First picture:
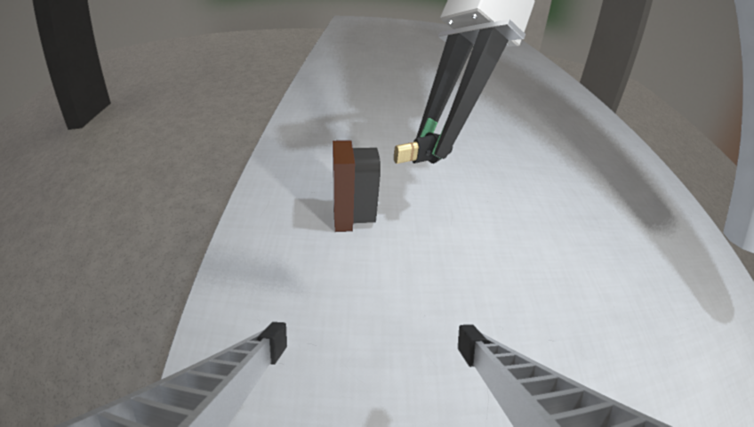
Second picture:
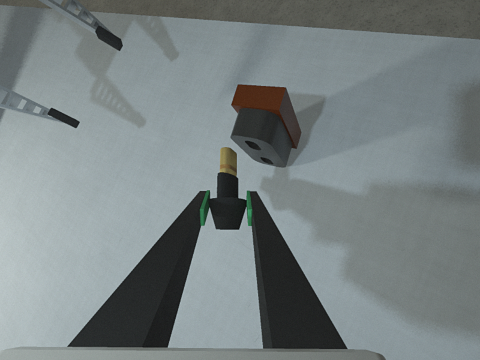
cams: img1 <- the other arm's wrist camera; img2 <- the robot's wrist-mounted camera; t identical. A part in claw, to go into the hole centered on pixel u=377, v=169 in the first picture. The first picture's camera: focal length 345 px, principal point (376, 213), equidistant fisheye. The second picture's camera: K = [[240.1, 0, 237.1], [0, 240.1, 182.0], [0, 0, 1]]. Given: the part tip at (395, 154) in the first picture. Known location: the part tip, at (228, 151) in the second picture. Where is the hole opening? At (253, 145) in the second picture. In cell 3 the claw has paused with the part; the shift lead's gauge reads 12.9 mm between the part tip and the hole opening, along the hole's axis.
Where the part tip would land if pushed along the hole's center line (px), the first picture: (380, 154)
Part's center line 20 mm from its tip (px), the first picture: (416, 150)
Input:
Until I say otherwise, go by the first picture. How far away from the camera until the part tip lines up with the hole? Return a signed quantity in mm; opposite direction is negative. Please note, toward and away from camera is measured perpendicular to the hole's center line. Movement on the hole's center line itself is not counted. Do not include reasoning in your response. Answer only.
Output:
+17
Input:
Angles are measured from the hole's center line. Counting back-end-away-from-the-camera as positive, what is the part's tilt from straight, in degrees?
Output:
15 degrees
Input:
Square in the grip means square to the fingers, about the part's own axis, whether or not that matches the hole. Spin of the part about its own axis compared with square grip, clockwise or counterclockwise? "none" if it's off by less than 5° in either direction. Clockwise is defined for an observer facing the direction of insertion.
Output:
Counterclockwise
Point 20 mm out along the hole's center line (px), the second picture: (245, 170)
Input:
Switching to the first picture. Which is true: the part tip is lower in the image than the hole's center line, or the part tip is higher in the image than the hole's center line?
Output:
Higher
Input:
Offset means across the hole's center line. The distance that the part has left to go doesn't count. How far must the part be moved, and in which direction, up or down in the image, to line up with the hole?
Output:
12 mm down
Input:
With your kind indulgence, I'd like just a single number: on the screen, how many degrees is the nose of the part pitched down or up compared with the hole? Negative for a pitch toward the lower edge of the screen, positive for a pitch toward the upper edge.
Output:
-10°
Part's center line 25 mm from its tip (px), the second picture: (228, 186)
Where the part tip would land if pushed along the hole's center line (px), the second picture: (234, 133)
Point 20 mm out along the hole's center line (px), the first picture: (400, 169)
